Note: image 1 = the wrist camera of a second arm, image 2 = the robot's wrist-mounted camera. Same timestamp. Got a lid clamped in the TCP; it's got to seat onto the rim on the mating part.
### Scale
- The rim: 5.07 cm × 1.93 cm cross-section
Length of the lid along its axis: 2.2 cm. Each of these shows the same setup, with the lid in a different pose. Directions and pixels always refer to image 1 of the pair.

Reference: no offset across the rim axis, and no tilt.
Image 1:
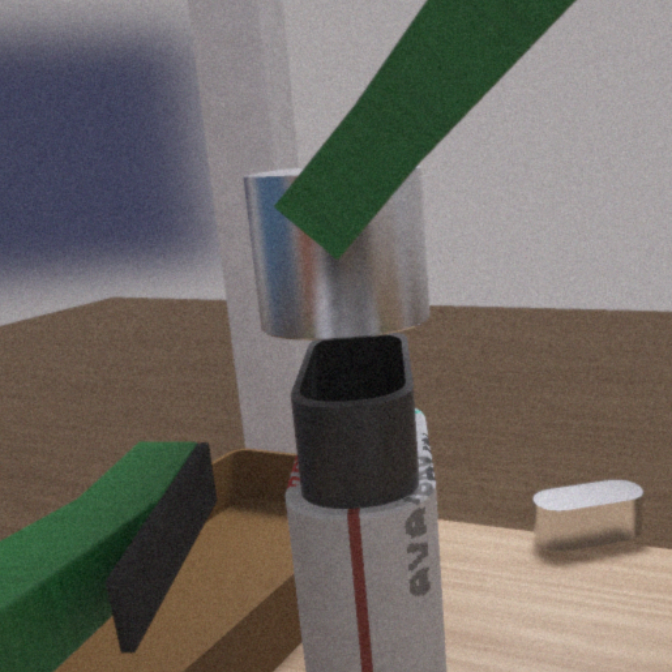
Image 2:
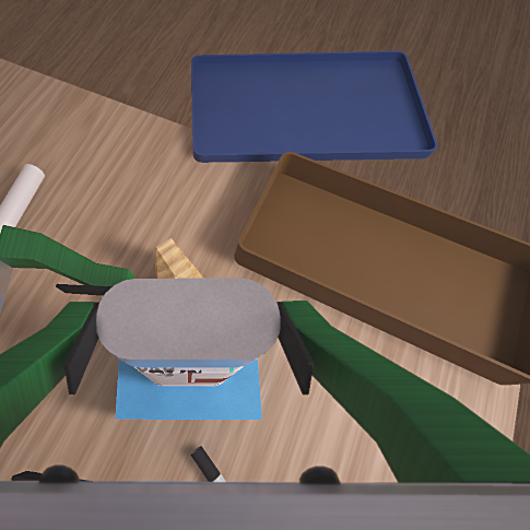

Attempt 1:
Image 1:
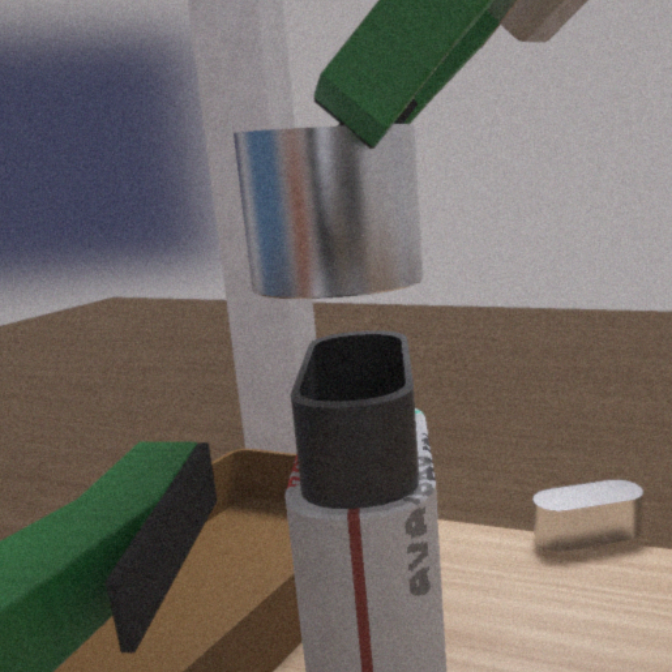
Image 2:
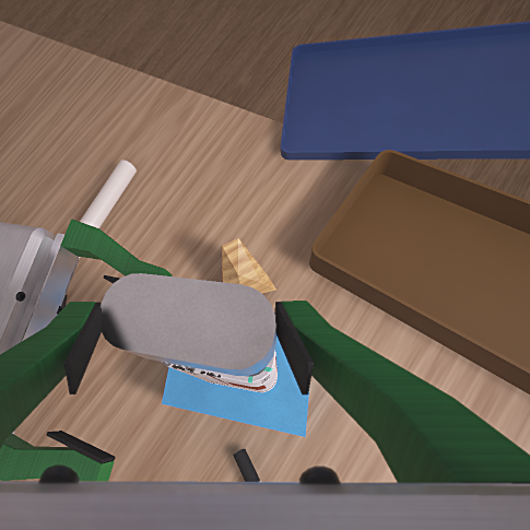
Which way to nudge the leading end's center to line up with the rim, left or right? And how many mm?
1 mm right
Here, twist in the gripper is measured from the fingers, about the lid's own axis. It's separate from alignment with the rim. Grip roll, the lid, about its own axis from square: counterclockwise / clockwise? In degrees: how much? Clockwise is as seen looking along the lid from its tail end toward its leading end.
11.7 deg clockwise
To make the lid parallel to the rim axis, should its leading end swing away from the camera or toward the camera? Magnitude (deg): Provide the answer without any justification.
0.0 deg
